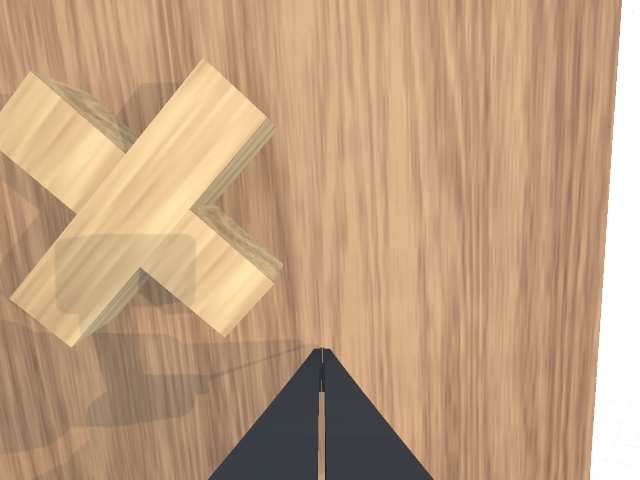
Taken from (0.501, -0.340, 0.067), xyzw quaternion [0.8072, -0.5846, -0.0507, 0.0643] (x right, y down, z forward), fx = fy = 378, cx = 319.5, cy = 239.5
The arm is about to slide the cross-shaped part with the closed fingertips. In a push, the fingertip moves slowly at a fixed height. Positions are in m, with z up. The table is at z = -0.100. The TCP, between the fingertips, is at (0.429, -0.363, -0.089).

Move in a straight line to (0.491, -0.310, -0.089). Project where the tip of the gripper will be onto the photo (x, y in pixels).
(245, 178)

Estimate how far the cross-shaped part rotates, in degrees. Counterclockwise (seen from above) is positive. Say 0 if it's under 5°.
31
